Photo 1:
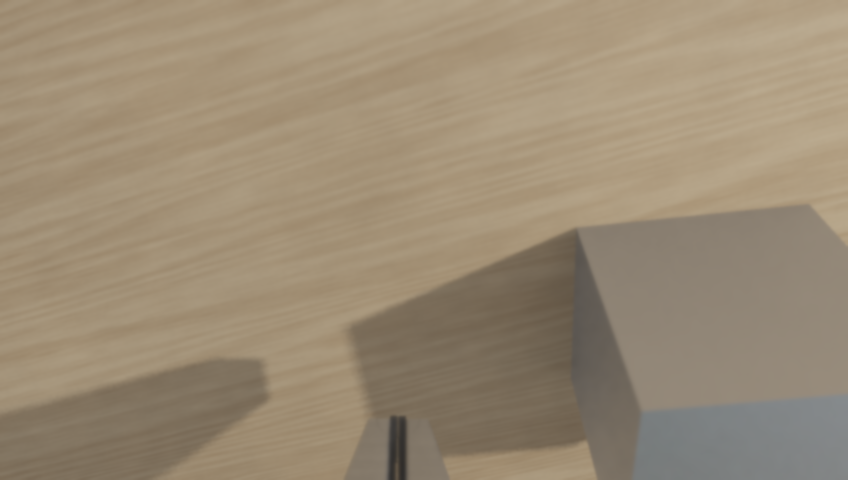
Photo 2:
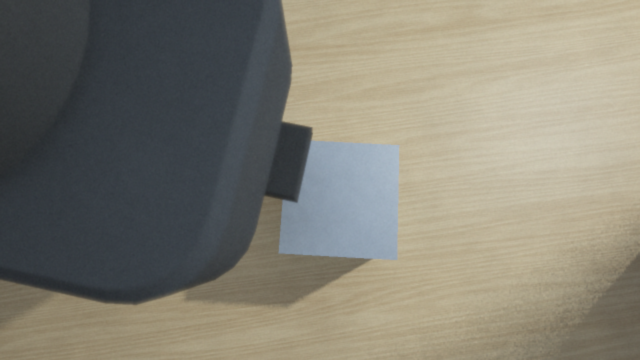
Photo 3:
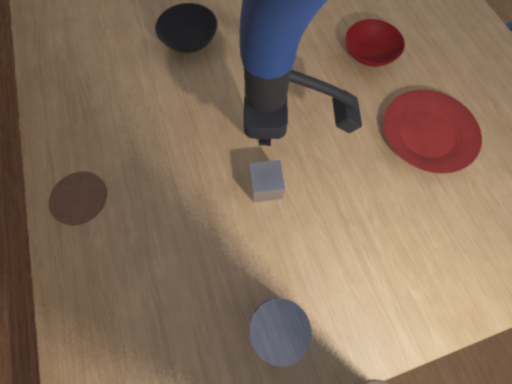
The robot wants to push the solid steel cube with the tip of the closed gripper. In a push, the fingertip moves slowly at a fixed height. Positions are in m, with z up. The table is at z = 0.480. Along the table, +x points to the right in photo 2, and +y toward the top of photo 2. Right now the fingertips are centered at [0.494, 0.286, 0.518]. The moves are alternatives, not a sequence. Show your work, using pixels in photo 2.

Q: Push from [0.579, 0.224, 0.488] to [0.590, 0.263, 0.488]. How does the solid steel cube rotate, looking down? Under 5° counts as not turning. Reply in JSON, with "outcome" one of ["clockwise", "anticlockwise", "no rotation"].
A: Center of mass: [337, 204]
Path: [366, 303] to [383, 232]
Looking along the push, its line passes 0.029 m right of the center of mass.
Pushing on the right turns it counterclockwise.
Answer: {"outcome": "anticlockwise"}

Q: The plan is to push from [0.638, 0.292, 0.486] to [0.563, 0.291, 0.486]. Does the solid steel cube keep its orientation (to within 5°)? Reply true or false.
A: Center of mass: [337, 204]
Path: [462, 182] to [335, 183]
Looking along the push, its line passes 0.014 m right of the center of mass.
Pushing on the right turns it counterclockwise.
Answer: false
